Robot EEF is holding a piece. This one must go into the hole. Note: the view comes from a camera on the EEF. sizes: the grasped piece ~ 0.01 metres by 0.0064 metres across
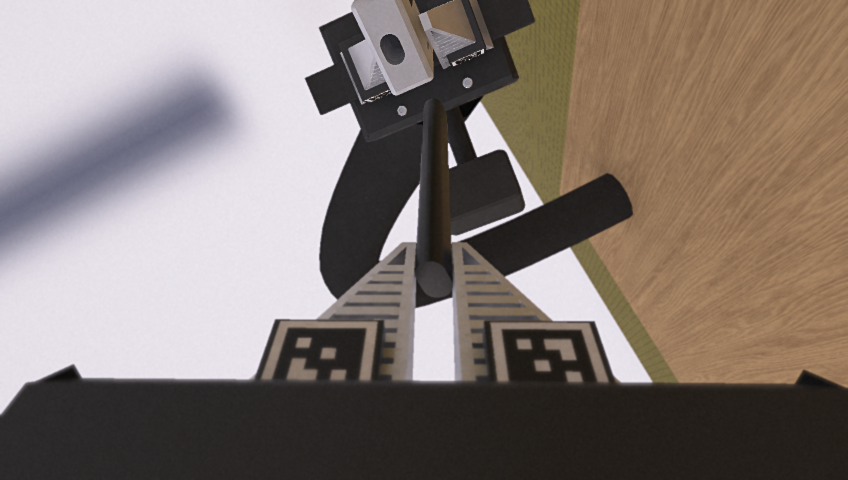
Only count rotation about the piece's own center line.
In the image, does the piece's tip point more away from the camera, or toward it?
away
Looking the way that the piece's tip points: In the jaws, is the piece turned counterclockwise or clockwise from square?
counterclockwise
